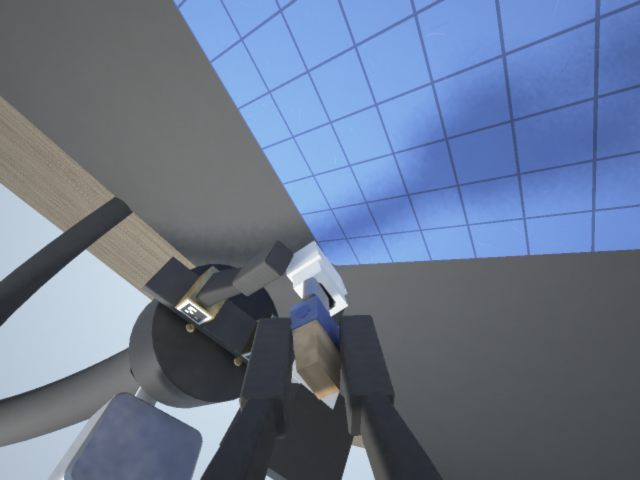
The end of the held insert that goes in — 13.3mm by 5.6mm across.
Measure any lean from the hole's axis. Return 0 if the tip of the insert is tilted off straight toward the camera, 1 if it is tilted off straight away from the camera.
1
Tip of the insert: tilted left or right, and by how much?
Right by 7°
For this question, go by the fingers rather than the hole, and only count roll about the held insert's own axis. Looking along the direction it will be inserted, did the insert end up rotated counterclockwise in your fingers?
Yes
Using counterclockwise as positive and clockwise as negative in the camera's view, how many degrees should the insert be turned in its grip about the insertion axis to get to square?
-28°
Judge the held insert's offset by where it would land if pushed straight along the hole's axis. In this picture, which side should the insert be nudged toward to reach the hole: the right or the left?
It should be nudged toward the right.
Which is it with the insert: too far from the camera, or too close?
Too close to the camera, 4.2 mm.
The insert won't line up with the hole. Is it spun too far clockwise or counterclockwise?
It's spun 4° too far clockwise.
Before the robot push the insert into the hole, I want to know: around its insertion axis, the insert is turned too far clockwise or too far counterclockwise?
Too far clockwise
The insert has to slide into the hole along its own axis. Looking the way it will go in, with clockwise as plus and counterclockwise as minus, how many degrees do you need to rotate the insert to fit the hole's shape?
-4°
